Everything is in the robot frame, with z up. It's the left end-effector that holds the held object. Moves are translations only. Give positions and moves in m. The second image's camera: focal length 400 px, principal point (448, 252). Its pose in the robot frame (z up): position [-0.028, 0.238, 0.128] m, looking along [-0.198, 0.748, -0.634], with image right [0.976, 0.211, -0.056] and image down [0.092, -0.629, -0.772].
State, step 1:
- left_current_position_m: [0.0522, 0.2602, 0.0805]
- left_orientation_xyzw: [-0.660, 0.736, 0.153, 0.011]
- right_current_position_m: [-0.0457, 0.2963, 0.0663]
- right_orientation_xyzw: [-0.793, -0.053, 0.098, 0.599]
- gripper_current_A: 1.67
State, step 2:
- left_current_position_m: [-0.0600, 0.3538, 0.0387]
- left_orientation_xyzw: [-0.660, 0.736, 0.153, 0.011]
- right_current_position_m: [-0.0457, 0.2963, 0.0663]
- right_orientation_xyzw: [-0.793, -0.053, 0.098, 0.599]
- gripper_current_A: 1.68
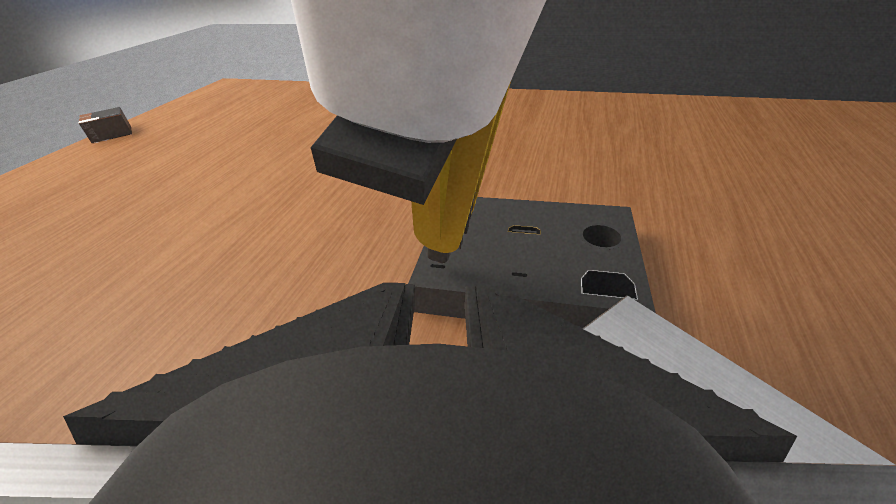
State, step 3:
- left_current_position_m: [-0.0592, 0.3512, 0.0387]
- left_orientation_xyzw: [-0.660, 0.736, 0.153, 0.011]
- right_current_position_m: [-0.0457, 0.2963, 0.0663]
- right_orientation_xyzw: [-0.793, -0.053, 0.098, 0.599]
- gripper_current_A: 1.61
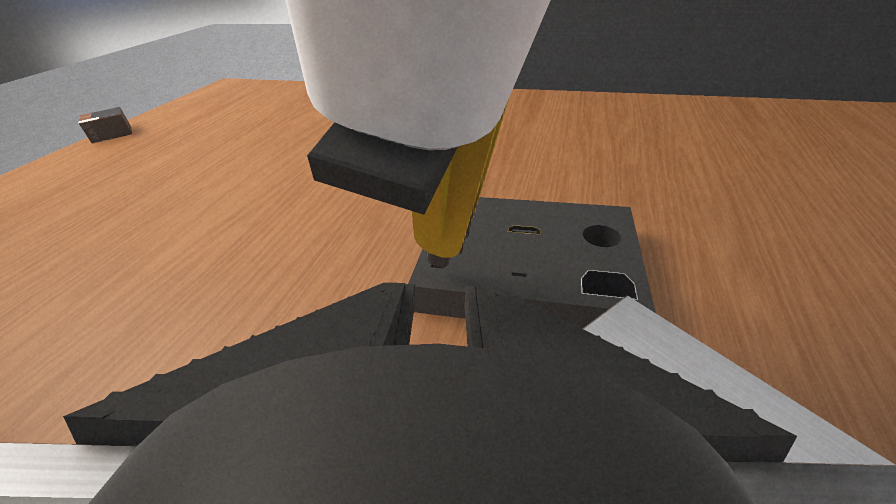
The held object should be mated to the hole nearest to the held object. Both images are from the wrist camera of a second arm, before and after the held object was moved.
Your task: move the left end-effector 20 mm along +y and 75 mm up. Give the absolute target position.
[-0.0592, 0.3712, 0.1137]
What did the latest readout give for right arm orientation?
[-0.793, -0.053, 0.098, 0.599]
